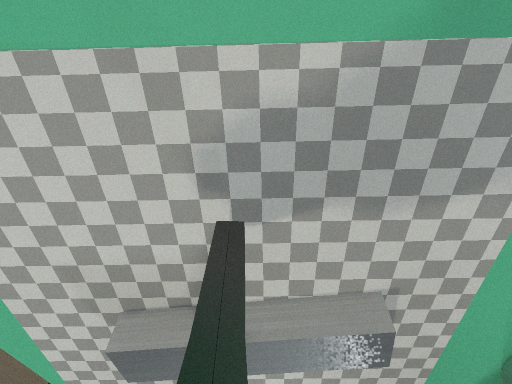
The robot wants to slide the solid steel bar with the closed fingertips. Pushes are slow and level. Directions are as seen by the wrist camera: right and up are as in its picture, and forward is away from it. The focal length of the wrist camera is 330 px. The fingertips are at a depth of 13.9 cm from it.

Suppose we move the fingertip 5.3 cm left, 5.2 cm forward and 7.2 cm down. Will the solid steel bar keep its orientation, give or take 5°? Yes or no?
No
